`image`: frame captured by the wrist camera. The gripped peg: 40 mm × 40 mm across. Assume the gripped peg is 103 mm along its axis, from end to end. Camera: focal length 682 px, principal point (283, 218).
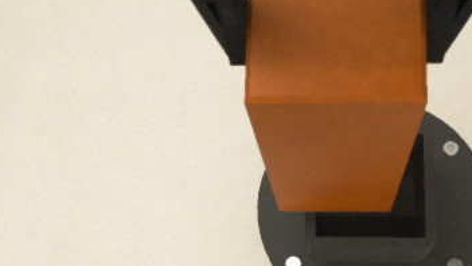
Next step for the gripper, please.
Move the gripped peg 14 mm to the right and 6 mm nearer to the camera. Then slide it straight in.
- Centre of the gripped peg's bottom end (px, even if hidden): (334, 159)
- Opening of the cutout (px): (369, 184)
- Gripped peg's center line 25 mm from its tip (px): (334, 136)
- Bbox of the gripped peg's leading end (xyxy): [282, 111, 386, 209]
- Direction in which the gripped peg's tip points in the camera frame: [0.07, 0.23, 0.97]
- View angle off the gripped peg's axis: 18°
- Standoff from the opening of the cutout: 7 mm
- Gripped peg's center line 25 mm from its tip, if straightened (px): (334, 136)
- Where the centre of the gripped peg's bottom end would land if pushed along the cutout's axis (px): (334, 165)
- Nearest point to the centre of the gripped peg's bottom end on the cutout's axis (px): (370, 179)
